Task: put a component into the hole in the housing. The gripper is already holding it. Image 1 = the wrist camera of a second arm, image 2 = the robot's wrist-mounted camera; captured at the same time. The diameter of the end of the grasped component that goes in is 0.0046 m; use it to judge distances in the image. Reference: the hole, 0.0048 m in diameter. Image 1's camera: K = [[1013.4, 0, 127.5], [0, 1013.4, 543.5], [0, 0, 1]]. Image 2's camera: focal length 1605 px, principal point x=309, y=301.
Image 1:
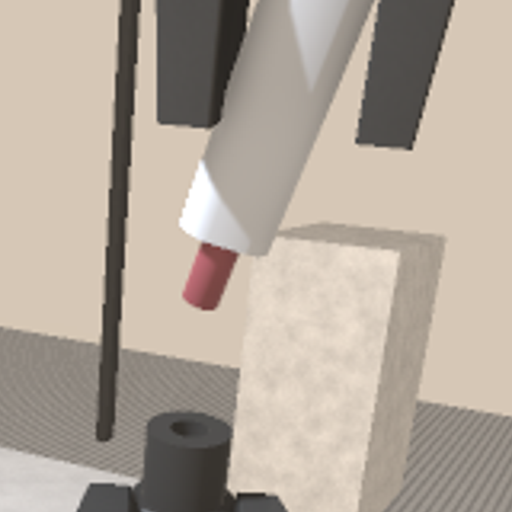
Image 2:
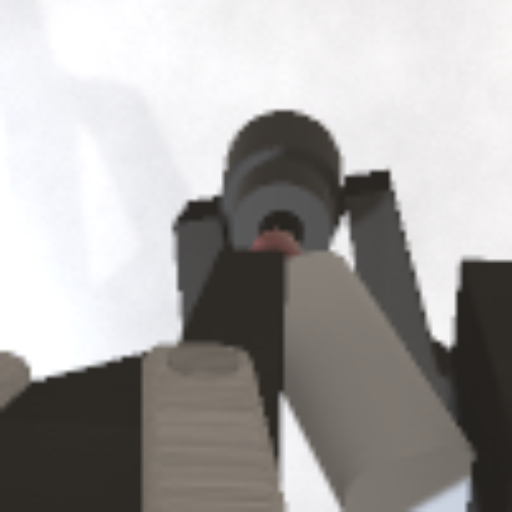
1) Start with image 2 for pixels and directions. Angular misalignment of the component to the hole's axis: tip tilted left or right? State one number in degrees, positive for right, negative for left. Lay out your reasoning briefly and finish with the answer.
Tip at x=273, y=250
30 mm back along its center line: x=366, y=410
If it were straight, that would be at x=266, y=377
The difference has a component of 102.3 px right
At about 12.83 px/mm, that's 102.3 / 12.83 = 8.0 mm
Its back end leans asin(8.0 / 30) = 15° that way, so its tip points left
So: -15

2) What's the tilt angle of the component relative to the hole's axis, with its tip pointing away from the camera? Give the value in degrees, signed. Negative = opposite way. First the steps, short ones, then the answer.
Tip at x=273, y=250
30 mm back along its center line: x=366, y=410
If it were straight, that would be at x=266, y=377
The difference has a component of 36.0 px away from the camera
At about 11.6 px/mm, that's 36.0 / 11.6 = 3.1 mm
Its back end leans asin(3.1 / 30) = 6° that way, so its tip points toward the camera
So: -6

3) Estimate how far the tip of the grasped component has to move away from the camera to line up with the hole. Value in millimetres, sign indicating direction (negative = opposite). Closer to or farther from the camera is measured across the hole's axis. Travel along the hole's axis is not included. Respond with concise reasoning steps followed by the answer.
Image 2: tip at x=273, y=250, hole at x=281, y=232
Image 1: tip at x=200, y=300, hole at x=189, y=428
Let g be the gap along the axis, d the offset away from image 2's camera, and s the offset to the right in image 2
s ≈ -0.7 mm
In image 2 it looks 1.8 mm out along the axis: 0.32 g + 0.95 d + 0.01 s = 1.8
In image 1 it looks 15.2 mm out along the axis: 0.91 g - 0.41 d - 0.06 s = 15.2
Solving: g = 15.2 mm, d = -3.2 mm
So: 3.2
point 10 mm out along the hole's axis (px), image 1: x=197, y=351
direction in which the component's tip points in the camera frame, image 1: [-0.29, 0.72, 0.63]
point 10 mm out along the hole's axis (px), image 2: x=280, y=264
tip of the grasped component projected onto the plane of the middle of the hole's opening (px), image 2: x=275, y=202
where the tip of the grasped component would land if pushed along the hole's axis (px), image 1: x=188, y=417

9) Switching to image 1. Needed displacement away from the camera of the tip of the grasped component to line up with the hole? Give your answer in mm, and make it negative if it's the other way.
-3.3

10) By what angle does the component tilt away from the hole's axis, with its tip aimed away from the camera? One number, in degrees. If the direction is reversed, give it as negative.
8

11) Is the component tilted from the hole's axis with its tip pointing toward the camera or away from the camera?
away
